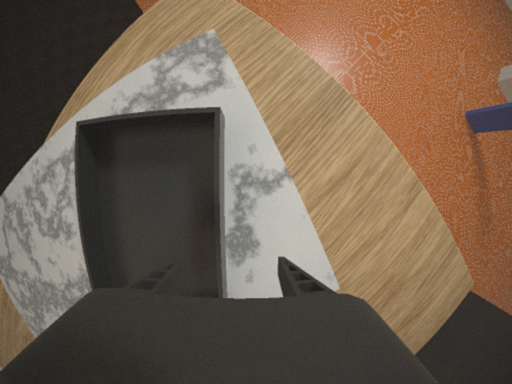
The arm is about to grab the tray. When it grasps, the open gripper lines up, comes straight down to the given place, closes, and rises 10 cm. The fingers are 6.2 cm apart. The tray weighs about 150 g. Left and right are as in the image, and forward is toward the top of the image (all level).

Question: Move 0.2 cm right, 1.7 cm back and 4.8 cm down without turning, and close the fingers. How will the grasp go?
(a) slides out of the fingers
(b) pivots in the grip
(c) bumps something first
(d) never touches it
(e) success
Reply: e

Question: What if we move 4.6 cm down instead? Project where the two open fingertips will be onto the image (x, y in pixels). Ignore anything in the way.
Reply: [200, 243] and [270, 244]

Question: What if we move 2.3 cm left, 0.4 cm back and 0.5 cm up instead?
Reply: [155, 271] and [244, 275]
